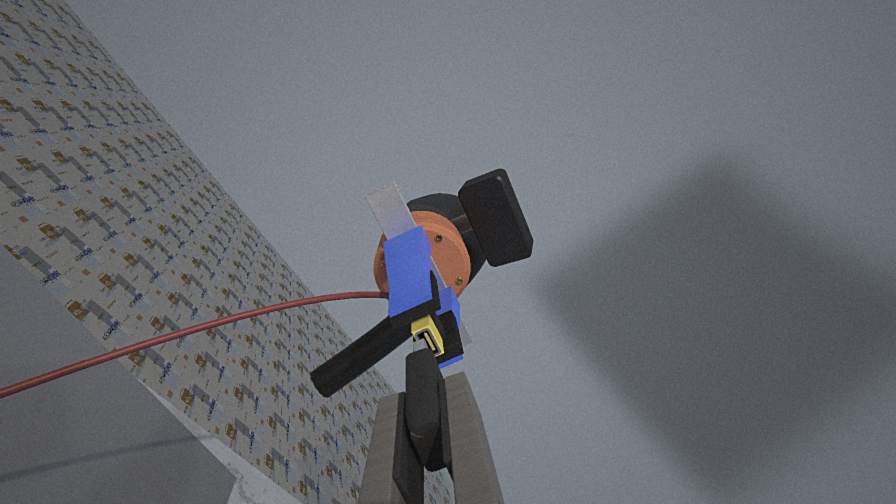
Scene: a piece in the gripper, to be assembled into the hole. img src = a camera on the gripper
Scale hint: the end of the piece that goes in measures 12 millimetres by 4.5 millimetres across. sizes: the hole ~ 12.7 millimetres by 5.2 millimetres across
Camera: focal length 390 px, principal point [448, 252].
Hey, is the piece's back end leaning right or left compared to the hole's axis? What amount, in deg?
Right, 1°
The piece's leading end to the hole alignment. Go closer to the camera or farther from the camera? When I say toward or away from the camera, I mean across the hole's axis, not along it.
Farther
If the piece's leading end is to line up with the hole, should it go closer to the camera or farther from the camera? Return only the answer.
Farther
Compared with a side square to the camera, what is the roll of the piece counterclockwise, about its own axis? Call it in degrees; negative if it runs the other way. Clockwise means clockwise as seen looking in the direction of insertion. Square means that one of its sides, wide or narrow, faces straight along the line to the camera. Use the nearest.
+15
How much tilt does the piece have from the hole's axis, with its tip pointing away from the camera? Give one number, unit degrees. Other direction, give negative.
+2
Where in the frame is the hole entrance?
[428, 343]
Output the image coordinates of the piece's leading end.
[424, 353]
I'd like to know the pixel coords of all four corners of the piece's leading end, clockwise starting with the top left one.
[412, 342], [424, 337], [435, 364], [423, 368]
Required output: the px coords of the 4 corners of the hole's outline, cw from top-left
[416, 334], [427, 329], [439, 352], [428, 356]
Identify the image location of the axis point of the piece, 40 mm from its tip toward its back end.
[431, 429]
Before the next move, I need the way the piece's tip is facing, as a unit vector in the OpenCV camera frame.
[-0.11, -0.27, 0.96]
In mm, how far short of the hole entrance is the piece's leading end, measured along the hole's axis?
28.5 mm
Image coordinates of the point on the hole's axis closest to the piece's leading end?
[430, 382]
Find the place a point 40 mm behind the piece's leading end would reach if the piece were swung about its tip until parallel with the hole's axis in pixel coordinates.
[427, 433]
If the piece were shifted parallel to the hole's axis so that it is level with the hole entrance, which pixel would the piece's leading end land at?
[422, 317]
